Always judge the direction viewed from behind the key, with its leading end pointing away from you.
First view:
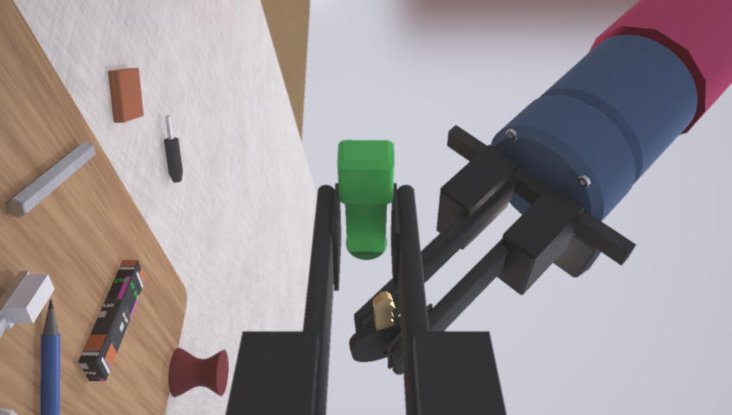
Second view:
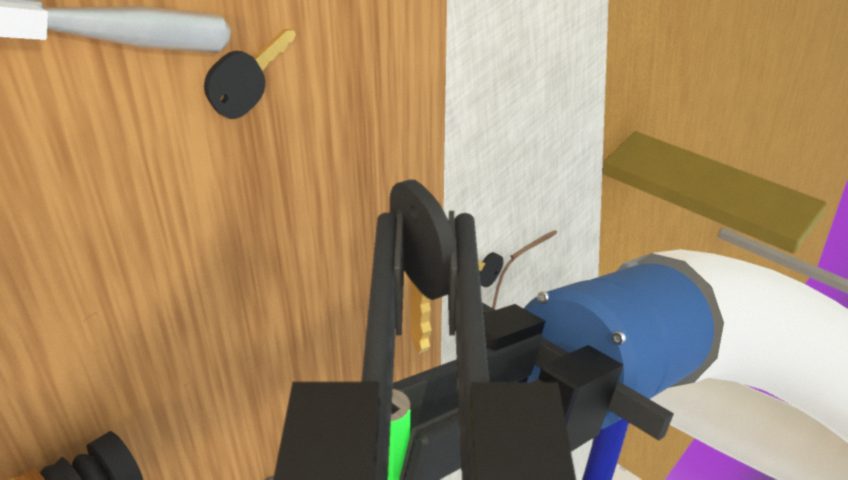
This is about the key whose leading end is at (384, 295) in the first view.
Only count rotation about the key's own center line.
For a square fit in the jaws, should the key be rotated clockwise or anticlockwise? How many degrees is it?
29° clockwise
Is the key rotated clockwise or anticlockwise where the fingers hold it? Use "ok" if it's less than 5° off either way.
Anticlockwise
